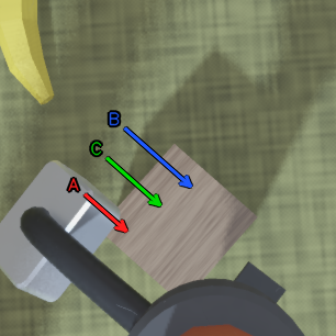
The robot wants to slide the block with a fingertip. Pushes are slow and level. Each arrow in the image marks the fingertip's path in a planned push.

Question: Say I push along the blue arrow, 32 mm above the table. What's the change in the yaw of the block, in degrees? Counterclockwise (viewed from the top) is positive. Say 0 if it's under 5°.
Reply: -16
